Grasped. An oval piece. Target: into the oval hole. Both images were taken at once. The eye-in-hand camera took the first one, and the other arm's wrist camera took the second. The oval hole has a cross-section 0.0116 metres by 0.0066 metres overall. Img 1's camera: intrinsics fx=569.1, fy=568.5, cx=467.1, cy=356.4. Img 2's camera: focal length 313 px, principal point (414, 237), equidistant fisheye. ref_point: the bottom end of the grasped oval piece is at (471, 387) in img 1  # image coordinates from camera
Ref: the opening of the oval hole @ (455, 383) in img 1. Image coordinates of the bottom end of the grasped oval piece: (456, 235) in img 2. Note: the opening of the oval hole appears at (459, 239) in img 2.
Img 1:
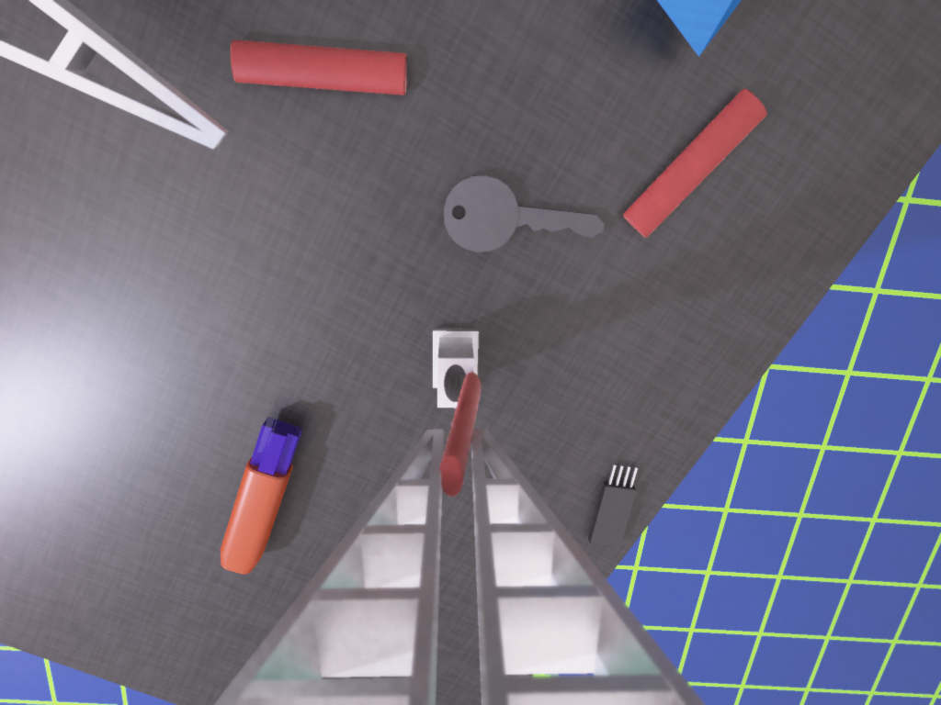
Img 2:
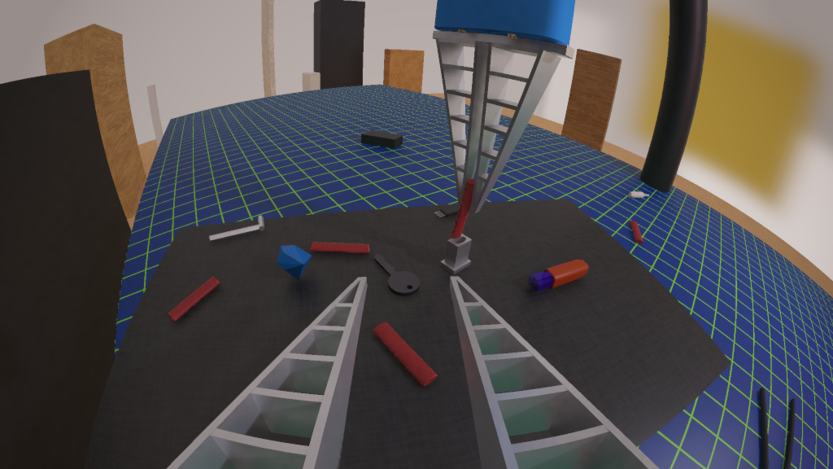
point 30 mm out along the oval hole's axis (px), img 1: (455, 432)
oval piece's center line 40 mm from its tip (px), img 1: (454, 463)
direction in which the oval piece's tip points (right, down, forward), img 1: [0.10, -0.36, 0.93]
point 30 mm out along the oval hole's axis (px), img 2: (465, 202)
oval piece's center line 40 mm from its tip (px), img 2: (470, 188)
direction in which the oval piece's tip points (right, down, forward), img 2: [-0.17, 0.77, 0.61]
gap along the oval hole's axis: 0.0 cm
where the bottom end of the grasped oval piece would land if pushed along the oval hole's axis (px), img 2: (456, 236)
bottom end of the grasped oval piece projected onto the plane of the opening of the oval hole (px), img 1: (471, 387)

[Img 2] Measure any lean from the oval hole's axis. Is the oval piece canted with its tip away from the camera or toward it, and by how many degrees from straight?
Tip away from the camera, 3°

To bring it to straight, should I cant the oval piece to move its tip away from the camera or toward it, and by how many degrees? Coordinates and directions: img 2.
Tip toward the camera, 3°

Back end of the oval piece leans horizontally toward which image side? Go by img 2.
Right

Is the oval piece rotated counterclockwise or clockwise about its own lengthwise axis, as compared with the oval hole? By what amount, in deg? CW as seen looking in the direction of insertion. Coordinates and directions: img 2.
counterclockwise, 1°

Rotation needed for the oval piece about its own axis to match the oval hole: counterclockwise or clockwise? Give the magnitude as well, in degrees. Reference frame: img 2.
clockwise, 1°

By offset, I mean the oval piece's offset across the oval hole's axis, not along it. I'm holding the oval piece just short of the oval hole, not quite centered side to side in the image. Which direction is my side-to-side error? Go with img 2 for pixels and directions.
Leftward.

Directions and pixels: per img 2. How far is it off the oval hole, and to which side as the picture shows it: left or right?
3 mm to the left

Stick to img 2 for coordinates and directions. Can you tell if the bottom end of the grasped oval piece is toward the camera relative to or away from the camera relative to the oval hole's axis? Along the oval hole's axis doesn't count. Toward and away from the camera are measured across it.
away

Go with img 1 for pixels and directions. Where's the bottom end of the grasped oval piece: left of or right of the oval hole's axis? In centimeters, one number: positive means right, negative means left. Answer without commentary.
0.5

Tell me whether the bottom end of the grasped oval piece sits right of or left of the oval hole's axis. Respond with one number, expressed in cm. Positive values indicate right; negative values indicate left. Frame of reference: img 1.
0.5
